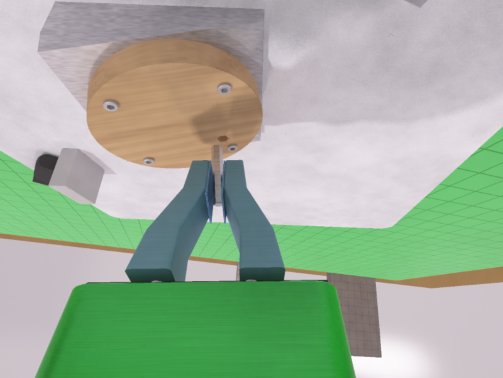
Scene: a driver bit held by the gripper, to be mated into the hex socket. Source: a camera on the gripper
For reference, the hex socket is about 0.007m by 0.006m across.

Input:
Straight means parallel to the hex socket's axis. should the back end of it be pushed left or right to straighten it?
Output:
right

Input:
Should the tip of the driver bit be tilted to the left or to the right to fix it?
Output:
The tip should be tilted to the left.

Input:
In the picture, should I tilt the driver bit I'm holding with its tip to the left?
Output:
Yes

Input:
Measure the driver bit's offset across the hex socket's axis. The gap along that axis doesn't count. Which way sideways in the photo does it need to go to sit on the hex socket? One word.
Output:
right
